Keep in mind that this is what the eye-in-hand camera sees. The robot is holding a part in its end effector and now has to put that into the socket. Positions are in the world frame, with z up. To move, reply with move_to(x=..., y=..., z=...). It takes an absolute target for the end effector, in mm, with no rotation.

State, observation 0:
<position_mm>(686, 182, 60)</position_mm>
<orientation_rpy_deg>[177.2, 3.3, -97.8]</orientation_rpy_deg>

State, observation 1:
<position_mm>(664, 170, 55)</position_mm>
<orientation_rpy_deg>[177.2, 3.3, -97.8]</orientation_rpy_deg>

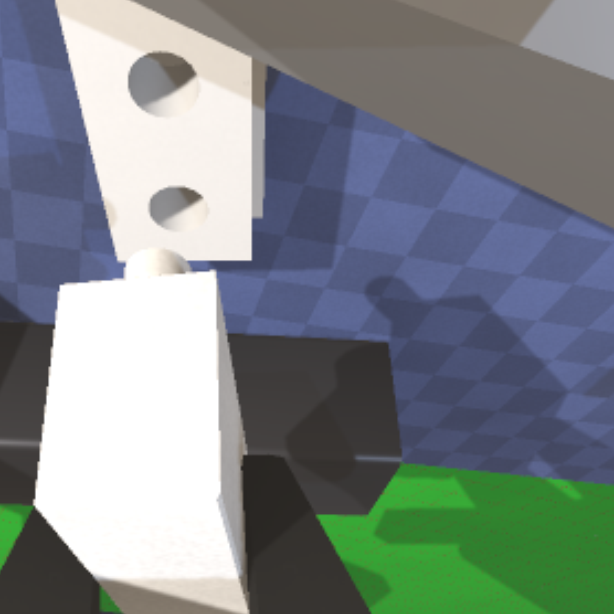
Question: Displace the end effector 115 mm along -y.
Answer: move_to(x=664, y=55, z=55)
